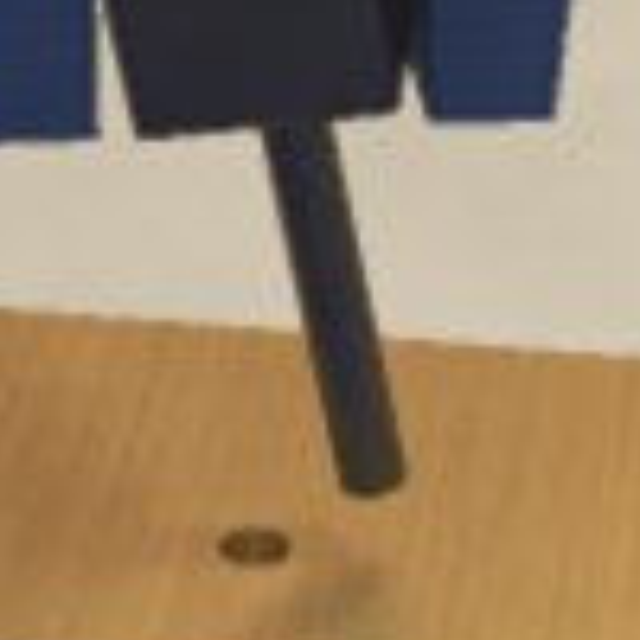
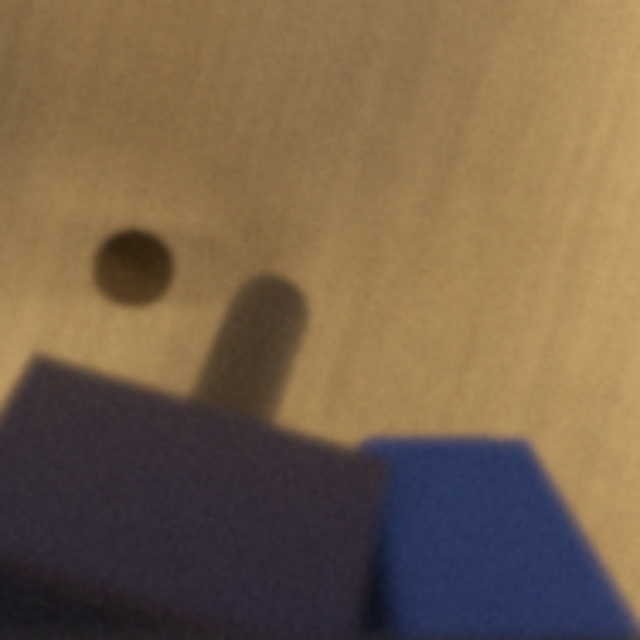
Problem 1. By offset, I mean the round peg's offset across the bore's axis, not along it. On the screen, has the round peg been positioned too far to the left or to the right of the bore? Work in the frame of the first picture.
It has been positioned too far to the right.

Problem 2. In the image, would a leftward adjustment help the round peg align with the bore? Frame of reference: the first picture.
Yes

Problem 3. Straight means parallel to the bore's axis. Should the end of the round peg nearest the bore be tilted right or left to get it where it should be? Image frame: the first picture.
left

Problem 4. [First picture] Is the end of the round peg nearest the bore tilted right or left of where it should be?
right

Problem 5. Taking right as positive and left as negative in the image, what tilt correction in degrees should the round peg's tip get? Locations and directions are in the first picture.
-11°

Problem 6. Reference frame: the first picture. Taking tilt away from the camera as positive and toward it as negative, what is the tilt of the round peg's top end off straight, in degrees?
-2°
